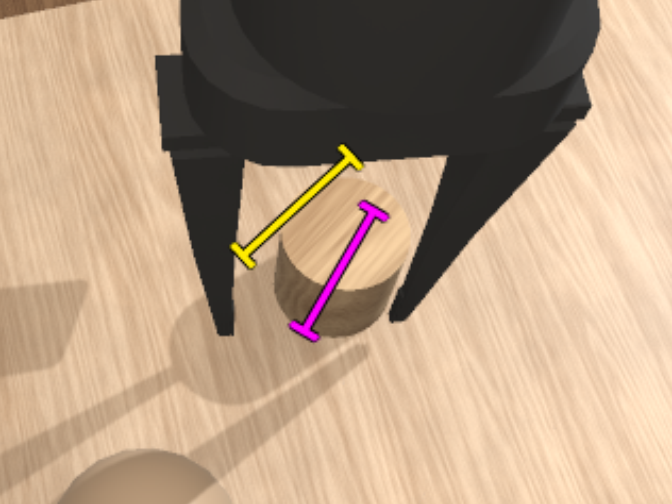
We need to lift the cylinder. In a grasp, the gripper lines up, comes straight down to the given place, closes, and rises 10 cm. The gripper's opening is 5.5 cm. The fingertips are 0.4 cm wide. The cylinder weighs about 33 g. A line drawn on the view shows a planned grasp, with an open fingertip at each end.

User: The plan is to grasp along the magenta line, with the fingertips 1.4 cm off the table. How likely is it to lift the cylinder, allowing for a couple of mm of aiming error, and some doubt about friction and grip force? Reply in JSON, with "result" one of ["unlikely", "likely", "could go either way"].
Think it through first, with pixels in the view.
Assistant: Open fingertips: [304, 331] and [373, 211]
Way in: clear.
The fingers overlap it by 2.3 cm from their tips.
Width at the pads: 4.2 cm
Once gripped, the pads press on it head-on.
Weight: about 33 g
Center of mass: [338, 259], 0.2 cm horizontally from the middle of where it's gripped
The pads can hold that.
Answer: {"result": "likely"}
